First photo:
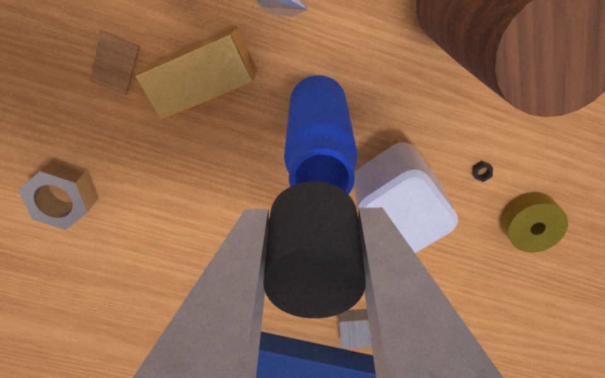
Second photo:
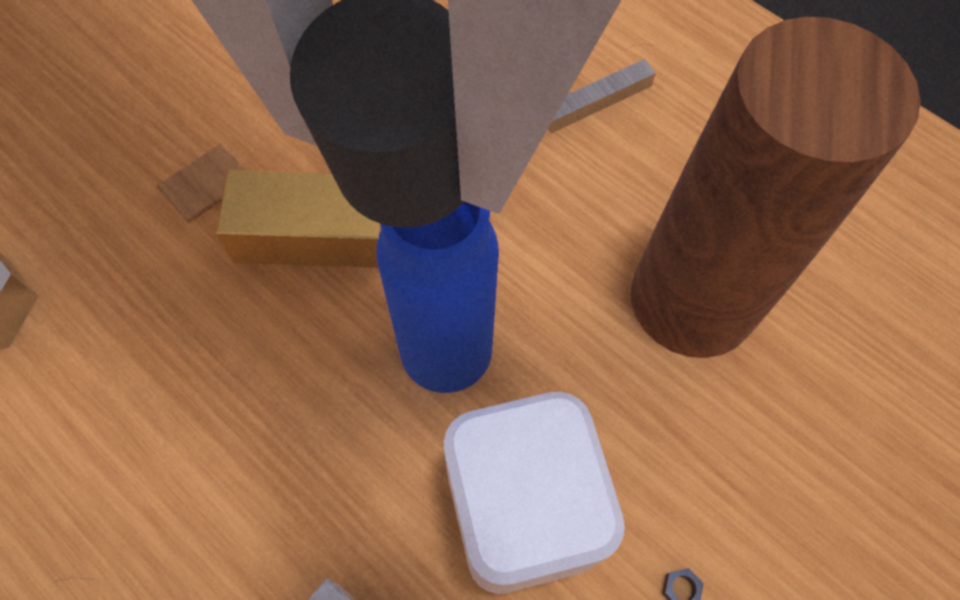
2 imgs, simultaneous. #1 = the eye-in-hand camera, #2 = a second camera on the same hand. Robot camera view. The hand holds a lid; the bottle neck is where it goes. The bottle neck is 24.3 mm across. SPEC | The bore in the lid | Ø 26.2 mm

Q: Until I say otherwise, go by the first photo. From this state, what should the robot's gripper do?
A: Swing the lid's back end 8.1° toward the viewer, pivoting on its leading end. Move the lid 3.2 mm to the right and 2.7 mm toward the viewer. Then push it straight on.
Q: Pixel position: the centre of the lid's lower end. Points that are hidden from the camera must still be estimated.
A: (313, 216)
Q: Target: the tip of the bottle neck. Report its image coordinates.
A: (321, 179)
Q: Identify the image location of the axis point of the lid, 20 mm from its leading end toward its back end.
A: (314, 258)
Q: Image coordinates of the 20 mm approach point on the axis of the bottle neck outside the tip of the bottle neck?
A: (323, 207)
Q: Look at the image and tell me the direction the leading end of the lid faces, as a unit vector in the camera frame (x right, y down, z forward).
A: [0.01, -0.59, 0.80]
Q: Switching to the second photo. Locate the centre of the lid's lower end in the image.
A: (408, 158)
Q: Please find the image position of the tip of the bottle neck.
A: (434, 208)
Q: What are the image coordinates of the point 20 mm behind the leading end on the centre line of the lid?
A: (392, 103)
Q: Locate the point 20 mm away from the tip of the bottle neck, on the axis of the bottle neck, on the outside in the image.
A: (429, 155)
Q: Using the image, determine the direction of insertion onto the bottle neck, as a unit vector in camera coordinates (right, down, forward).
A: [-0.01, 0.41, 0.91]
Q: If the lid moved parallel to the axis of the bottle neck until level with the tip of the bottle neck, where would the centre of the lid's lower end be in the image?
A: (415, 213)
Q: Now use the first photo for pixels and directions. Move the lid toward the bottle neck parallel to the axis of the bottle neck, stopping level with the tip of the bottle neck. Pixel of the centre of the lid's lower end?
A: (313, 186)
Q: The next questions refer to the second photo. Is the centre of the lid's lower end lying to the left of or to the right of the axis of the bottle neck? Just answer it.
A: left
